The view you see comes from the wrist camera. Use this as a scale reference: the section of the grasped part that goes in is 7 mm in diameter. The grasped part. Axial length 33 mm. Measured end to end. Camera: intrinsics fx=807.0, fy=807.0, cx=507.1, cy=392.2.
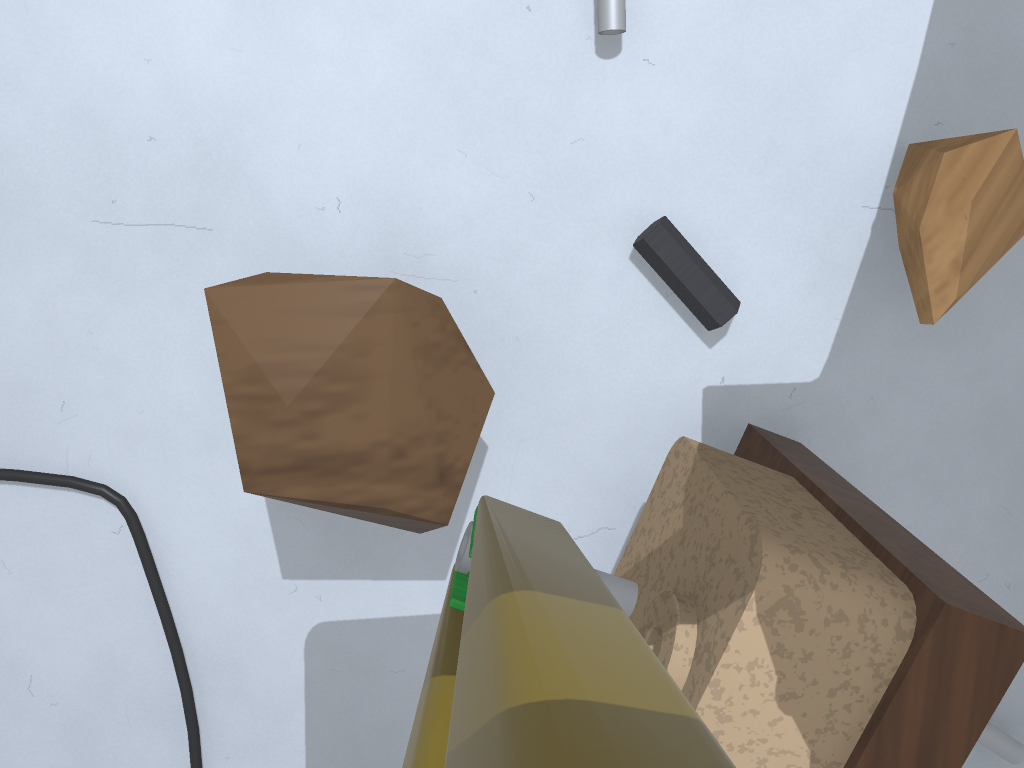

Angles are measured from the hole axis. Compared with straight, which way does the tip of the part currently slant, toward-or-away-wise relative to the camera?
Away from the camera
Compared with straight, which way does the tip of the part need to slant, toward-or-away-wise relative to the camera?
Toward the camera
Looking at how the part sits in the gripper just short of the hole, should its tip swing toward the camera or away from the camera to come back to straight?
Its tip should swing 2° toward the camera.
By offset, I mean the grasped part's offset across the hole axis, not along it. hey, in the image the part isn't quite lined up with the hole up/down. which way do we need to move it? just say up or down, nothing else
down
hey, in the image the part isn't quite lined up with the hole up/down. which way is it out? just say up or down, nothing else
up
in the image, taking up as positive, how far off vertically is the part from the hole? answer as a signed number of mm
+7.1 mm
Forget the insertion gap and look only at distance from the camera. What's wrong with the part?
Too close to the camera.
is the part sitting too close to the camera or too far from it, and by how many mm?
too close to the camera, 3.0 mm
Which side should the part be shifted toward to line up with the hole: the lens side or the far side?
the far side
